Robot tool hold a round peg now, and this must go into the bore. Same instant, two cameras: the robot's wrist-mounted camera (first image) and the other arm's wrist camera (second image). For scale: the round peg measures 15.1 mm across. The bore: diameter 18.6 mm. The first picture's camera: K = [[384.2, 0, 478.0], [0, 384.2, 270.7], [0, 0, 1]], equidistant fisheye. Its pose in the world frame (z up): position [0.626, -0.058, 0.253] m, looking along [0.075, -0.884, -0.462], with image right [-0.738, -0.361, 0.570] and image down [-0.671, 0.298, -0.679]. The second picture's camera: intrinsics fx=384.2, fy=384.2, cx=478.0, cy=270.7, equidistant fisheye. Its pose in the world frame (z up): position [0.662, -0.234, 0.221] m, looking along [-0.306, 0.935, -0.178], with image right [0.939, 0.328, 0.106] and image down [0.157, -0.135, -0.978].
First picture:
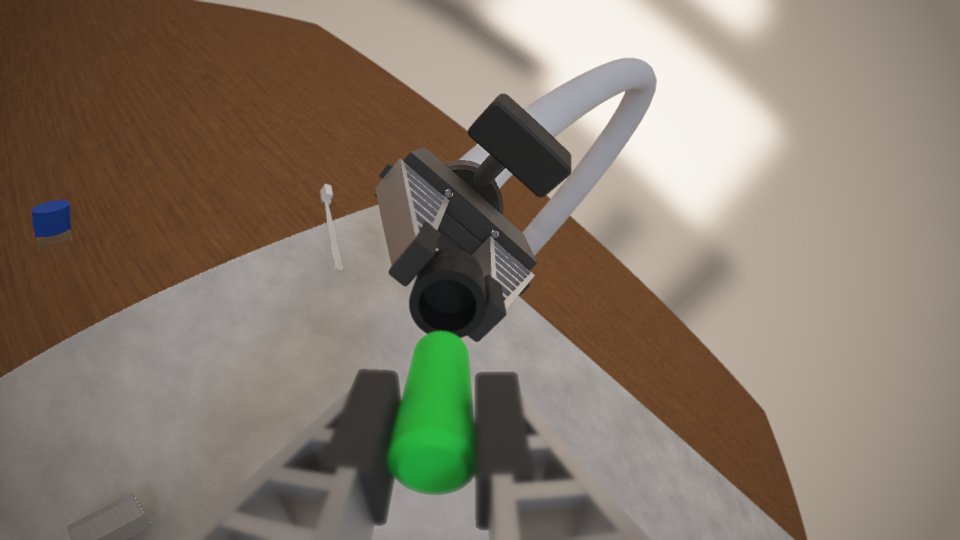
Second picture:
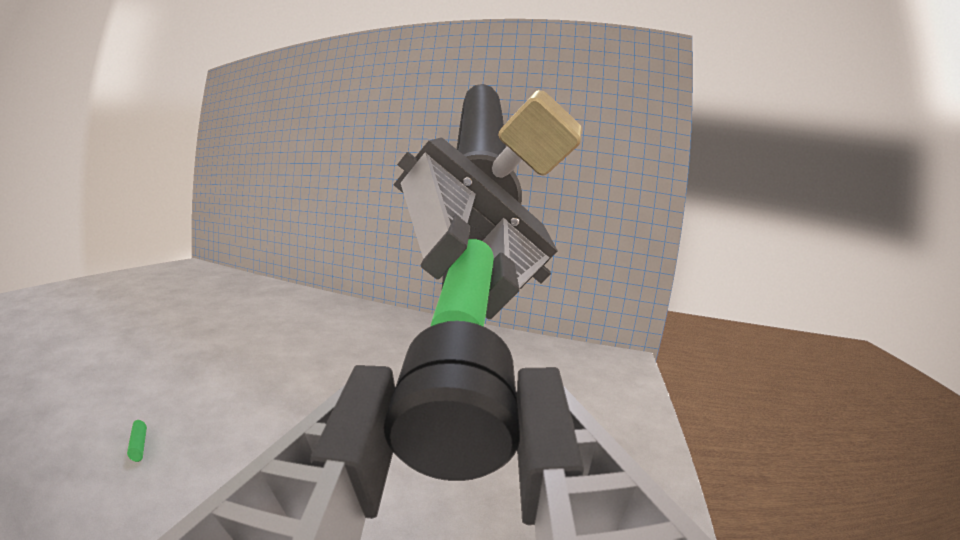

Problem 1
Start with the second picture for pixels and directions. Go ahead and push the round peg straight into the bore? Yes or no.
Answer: No. Tilt the round peg's back end 3.3 degrees to the left and 9.2 degrees further from the camera, pivoting on its tip. Move the round peg 2.0 mm to the right and 4.2 mm nearer to the camera. Then push it straight in.
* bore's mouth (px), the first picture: (447, 306)
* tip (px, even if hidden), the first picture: (441, 354)
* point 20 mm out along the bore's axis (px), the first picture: (443, 339)
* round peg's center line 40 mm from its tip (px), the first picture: (434, 440)
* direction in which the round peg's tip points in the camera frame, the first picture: [-0.06, -0.20, 0.98]
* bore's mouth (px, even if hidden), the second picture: (459, 367)
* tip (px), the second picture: (455, 336)
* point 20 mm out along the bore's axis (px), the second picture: (464, 324)
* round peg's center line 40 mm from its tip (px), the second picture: (471, 265)
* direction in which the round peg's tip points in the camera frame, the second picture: [-0.10, 0.50, -0.86]
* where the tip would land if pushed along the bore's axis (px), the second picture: (448, 381)
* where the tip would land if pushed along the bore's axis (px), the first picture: (445, 319)
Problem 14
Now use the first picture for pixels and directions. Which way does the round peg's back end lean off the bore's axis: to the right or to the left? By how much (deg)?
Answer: right, 0.9 degrees
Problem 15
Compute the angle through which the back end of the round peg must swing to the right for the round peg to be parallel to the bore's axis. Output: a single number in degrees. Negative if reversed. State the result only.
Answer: -0.9
